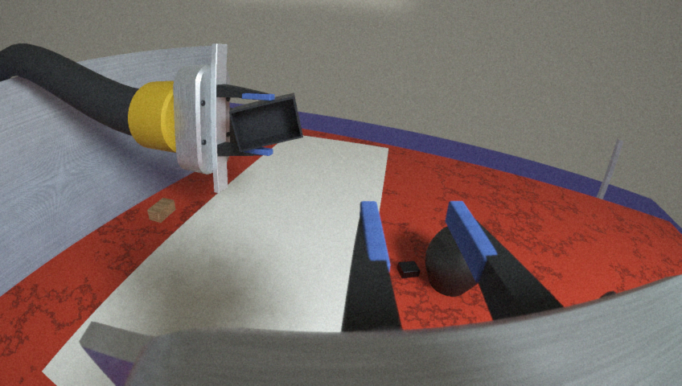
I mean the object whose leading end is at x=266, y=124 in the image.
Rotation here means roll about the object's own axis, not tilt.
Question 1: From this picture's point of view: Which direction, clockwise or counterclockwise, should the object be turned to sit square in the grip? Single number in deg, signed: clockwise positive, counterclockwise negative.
14.5
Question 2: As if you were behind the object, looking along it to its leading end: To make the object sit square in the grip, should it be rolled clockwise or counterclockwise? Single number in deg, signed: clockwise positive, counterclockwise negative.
-14.5
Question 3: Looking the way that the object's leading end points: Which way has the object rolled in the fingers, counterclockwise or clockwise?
Clockwise
